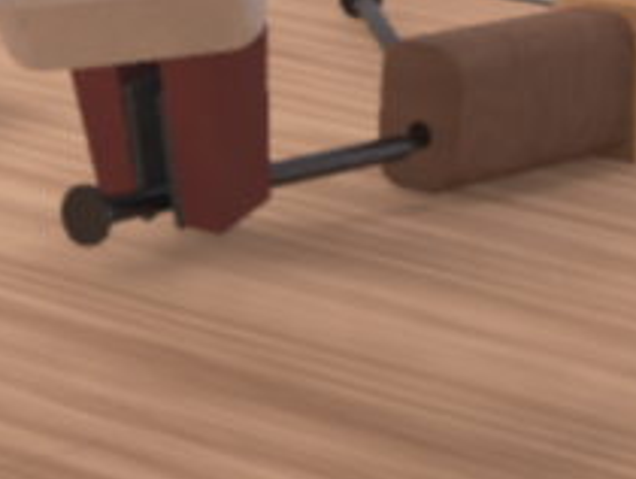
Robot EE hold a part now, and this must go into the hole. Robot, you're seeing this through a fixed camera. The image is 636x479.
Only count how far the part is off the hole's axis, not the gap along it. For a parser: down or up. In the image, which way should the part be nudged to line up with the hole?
up

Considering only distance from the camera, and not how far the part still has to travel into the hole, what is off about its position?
It is too close to the camera

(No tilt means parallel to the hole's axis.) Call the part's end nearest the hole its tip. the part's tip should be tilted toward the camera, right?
no

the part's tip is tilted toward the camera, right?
yes
